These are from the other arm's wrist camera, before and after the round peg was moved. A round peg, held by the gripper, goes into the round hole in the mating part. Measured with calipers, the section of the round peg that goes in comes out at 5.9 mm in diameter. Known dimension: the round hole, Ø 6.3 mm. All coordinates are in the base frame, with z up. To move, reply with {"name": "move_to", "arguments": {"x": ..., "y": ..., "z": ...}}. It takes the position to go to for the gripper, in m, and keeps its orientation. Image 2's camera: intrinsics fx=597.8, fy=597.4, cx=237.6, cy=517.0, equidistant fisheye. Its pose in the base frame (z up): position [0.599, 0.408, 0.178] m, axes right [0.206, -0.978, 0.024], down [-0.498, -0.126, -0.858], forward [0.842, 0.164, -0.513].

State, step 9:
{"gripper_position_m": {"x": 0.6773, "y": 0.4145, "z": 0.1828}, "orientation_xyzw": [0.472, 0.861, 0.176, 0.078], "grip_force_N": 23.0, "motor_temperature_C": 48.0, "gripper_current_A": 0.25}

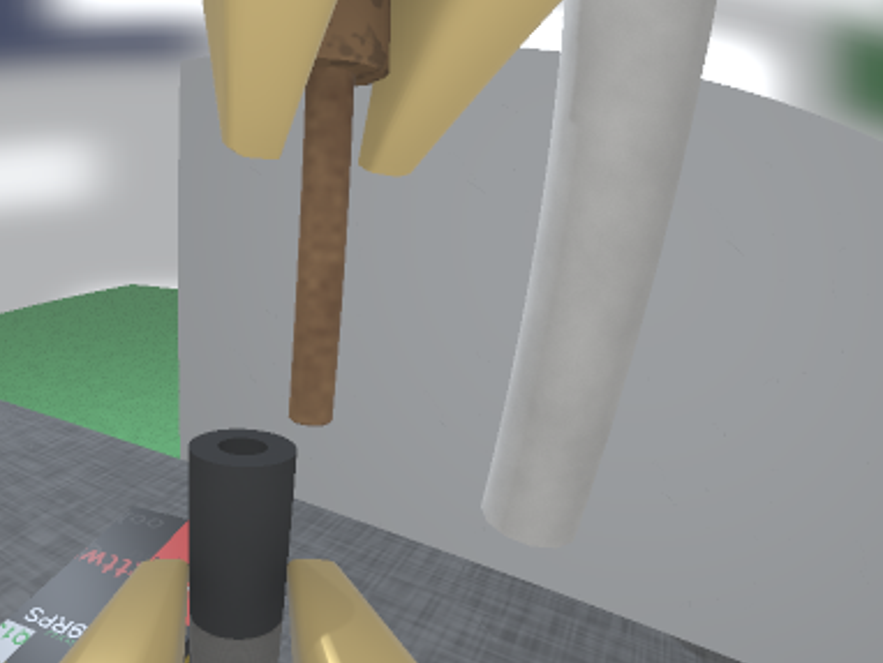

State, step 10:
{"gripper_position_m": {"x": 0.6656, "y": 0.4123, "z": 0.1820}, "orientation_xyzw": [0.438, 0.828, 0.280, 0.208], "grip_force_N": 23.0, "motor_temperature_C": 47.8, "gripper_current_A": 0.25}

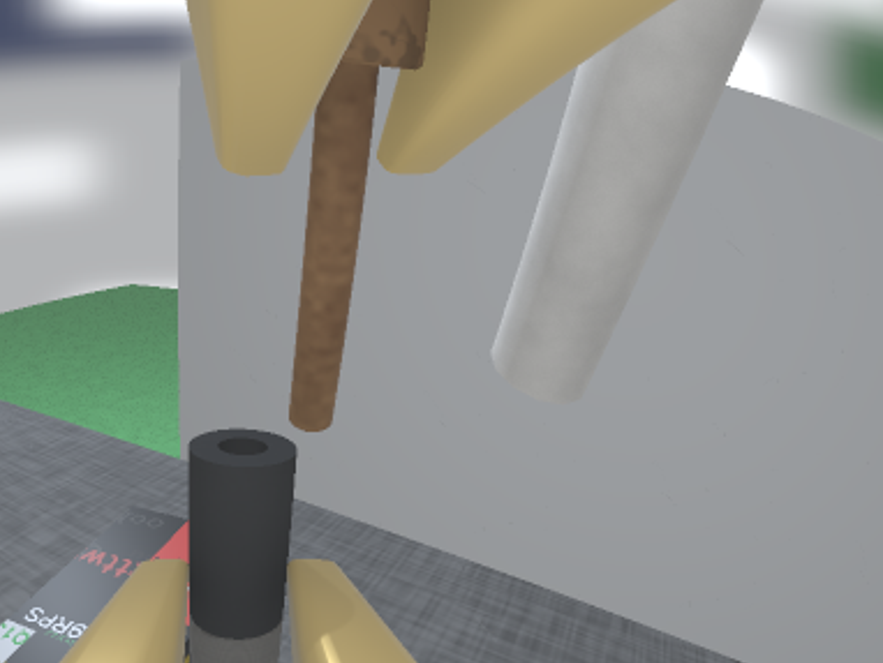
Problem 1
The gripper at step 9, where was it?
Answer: {"x": 0.6773, "y": 0.4145, "z": 0.1828}
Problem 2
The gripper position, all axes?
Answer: {"x": 0.6656, "y": 0.4123, "z": 0.1820}
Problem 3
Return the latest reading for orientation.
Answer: [0.438, 0.828, 0.280, 0.208]
